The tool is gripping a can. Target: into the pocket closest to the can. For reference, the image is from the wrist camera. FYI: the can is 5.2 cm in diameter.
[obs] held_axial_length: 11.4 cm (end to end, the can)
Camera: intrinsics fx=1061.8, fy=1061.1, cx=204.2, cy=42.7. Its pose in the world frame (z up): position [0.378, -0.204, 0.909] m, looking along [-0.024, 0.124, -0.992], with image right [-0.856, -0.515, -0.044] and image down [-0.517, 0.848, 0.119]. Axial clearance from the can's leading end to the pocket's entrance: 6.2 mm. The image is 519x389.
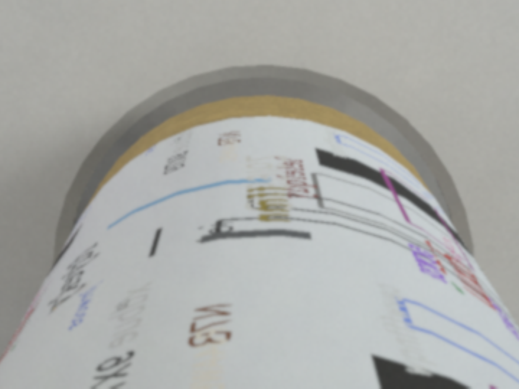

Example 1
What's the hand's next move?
It's lined up and straight, so slide it straight in.
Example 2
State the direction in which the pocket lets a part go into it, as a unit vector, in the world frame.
[0.00, 0.00, -1.00]
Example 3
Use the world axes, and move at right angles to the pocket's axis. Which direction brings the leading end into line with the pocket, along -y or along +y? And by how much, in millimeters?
+y, 1.2 mm
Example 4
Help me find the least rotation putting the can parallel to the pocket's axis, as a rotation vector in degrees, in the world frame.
[0, 0, 0]
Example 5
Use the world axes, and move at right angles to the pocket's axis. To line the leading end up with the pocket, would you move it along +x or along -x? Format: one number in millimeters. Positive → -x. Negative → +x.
0.8
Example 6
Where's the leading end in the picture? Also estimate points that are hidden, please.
(262, 277)
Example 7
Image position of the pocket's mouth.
(261, 273)
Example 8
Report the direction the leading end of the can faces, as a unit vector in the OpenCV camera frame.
[0.04, -0.12, 0.99]
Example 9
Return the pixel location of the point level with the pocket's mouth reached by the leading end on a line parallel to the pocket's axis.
(261, 263)
